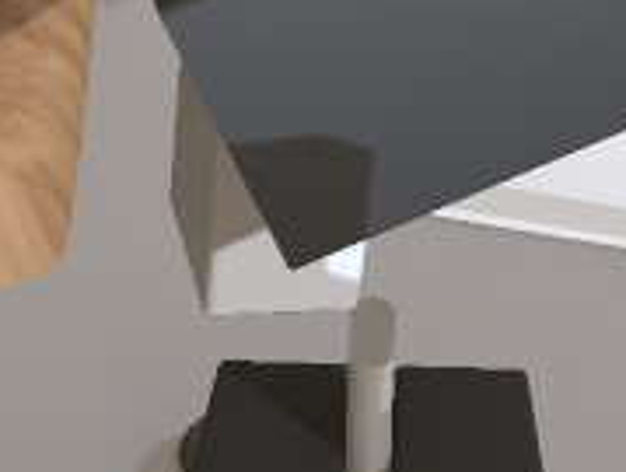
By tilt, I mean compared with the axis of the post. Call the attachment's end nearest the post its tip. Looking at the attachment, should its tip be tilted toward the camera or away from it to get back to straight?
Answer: away
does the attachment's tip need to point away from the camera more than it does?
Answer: yes
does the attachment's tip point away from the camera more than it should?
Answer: no
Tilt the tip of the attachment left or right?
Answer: Right
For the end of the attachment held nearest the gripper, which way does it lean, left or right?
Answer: right
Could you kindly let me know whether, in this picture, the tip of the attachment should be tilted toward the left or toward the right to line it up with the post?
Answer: The tip should be tilted toward the right.
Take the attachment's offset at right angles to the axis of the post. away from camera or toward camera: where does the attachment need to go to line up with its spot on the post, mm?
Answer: toward camera, 4.2 mm
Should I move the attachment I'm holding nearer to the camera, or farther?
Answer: I should move it nearer.
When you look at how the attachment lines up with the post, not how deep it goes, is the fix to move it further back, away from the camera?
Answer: No
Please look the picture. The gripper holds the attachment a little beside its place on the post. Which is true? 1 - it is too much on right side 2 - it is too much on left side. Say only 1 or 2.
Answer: 2
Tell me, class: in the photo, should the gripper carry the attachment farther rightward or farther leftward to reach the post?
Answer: It should carry it farther rightward.
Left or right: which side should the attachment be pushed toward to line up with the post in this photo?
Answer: right
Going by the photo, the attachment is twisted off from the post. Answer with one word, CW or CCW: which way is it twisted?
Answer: CCW
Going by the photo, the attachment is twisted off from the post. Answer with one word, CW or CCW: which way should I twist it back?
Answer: CW
